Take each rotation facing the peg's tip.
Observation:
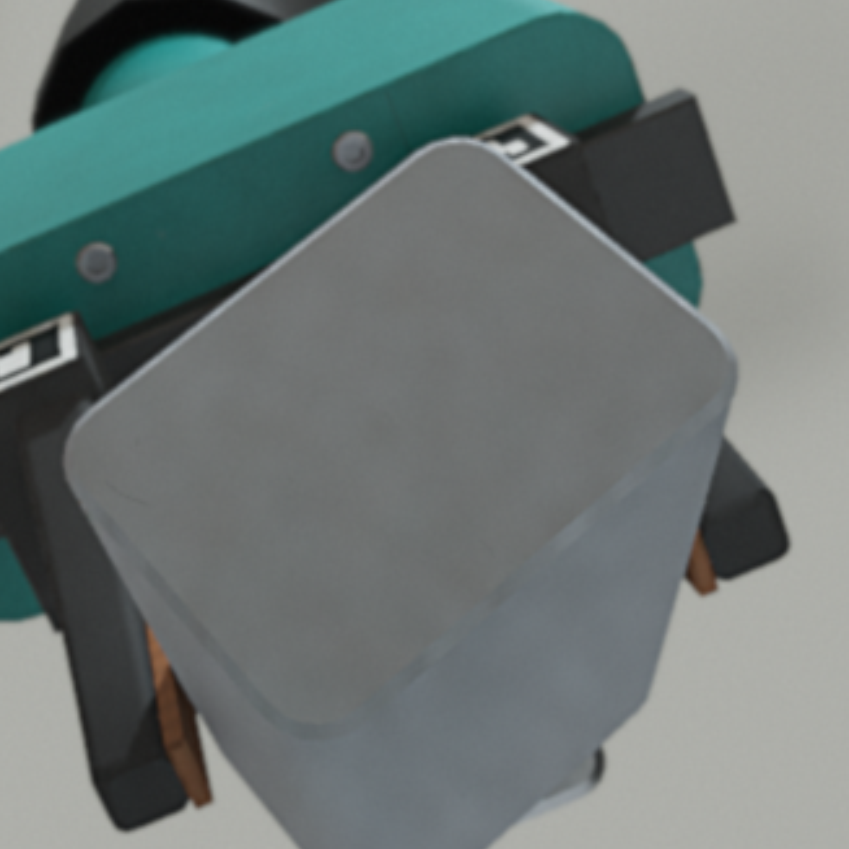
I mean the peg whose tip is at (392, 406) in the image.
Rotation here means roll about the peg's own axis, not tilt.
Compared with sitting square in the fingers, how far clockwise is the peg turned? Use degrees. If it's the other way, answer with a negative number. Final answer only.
-19

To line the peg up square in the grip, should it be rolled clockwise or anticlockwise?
Clockwise
